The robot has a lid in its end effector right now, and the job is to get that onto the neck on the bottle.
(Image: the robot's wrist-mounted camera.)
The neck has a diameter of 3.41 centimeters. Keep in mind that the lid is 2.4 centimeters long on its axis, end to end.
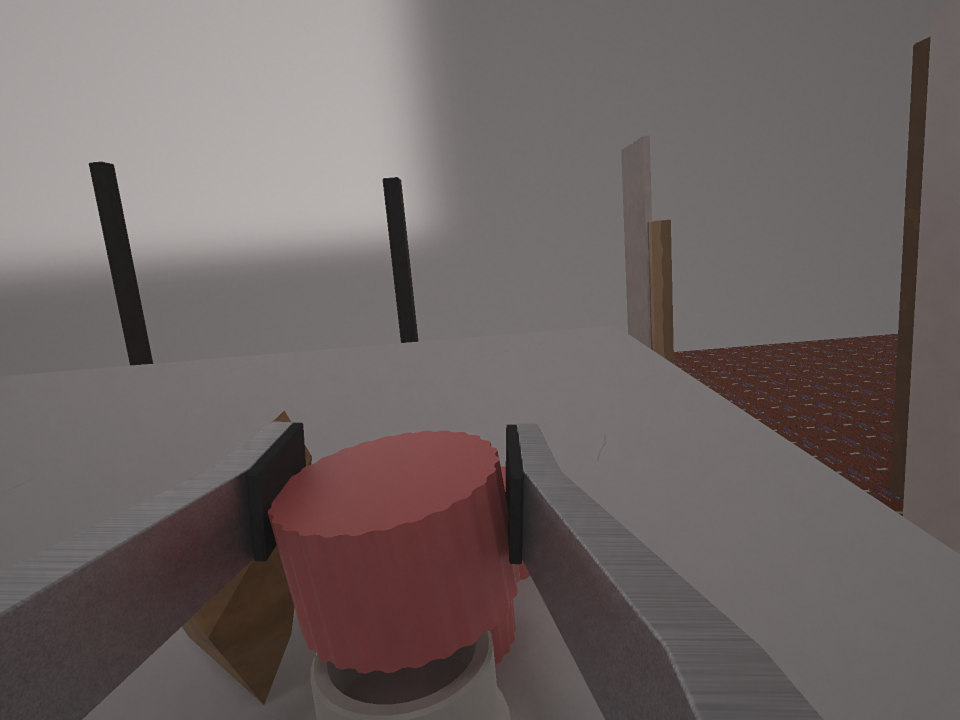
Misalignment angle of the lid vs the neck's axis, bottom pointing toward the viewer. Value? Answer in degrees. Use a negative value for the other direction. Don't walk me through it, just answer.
-1.4

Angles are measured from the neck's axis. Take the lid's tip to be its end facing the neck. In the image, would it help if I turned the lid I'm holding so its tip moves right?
No

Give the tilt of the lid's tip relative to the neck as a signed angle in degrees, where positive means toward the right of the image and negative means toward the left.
+5.3°

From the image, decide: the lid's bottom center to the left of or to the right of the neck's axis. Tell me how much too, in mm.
right, 3 mm

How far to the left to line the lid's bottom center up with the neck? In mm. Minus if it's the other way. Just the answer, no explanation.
3

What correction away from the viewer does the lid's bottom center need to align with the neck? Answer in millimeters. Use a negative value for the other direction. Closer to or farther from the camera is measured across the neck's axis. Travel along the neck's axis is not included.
-1

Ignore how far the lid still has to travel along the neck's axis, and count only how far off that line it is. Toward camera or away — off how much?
1 mm away from the camera.
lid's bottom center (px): (412, 590)
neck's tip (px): (402, 647)
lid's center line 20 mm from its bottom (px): (390, 494)
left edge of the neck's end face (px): (314, 665)
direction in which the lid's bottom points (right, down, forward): [0.17, 0.96, 0.23]
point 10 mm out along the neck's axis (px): (396, 600)
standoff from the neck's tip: 11 mm
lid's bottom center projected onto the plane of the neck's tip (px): (418, 640)
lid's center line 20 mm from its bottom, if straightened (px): (400, 491)
